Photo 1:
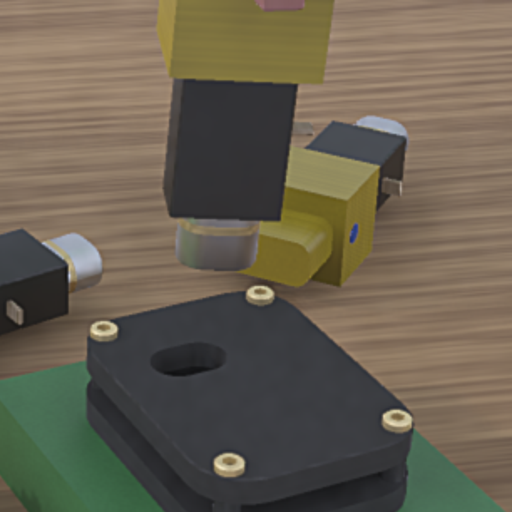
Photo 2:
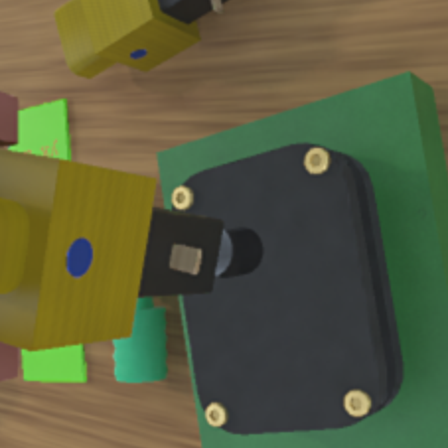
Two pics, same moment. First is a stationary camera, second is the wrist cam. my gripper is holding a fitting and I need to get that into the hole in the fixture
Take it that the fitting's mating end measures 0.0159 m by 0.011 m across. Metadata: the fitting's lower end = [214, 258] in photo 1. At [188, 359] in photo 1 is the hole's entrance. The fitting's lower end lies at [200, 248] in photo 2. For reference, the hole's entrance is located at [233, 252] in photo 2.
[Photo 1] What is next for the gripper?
Swing the fitting's tail end 3 degrees left and 2 degrees closer to the camera, pivoting on its tip. Roll it 21 degrees counterclockwise, as seen from its tail end. Shift the fitting 4 mm left and 2 mm closer to the camera. Then slide it straight in.

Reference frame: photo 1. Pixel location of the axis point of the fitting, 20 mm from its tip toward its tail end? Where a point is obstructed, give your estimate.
[225, 164]

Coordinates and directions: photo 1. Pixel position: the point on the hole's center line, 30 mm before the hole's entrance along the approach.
[194, 225]

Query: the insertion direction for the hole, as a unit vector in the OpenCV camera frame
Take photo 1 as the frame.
[-0.01, 0.85, 0.53]

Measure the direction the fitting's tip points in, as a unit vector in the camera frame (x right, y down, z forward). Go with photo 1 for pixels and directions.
[-0.08, 0.86, 0.50]

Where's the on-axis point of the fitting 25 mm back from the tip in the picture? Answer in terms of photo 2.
[131, 245]

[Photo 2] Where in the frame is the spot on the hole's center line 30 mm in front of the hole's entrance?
[158, 252]

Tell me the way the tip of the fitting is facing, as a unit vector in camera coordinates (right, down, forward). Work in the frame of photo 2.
[0.46, -0.03, 0.89]

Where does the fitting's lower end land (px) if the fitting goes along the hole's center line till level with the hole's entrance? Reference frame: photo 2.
[250, 249]

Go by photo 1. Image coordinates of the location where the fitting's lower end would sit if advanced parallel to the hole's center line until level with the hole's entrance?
[210, 354]

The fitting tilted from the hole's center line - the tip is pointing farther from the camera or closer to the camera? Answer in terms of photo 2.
farther

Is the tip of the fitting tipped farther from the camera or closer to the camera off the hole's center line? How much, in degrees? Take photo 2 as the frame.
4 degrees farther
